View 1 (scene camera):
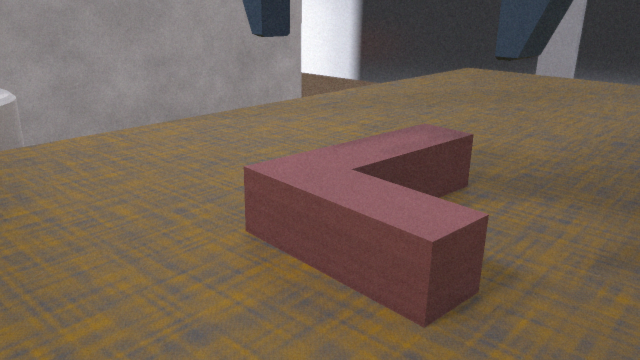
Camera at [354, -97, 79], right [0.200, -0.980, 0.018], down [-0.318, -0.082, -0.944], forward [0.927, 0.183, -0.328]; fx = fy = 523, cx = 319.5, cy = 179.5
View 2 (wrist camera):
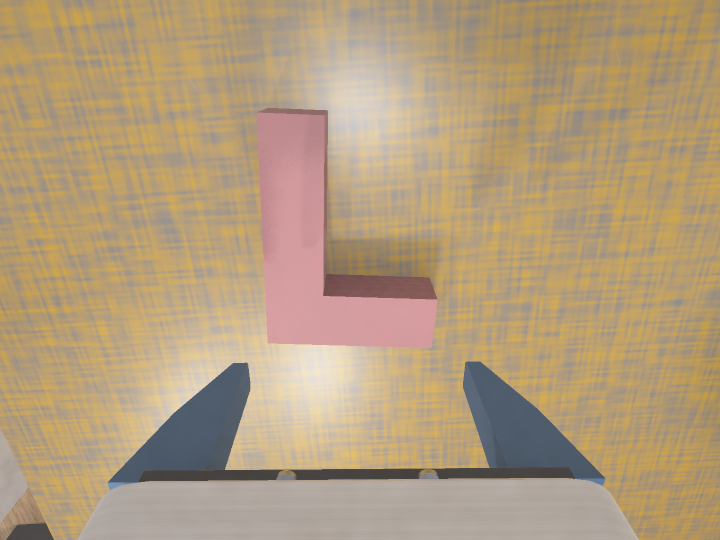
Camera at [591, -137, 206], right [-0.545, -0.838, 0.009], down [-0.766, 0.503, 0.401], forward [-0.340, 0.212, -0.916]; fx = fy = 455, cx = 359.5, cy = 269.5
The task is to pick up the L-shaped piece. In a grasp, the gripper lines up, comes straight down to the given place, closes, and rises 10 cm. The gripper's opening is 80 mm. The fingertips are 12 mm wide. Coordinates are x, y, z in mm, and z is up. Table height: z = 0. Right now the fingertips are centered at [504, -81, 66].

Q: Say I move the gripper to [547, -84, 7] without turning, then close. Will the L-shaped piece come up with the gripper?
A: Yes.
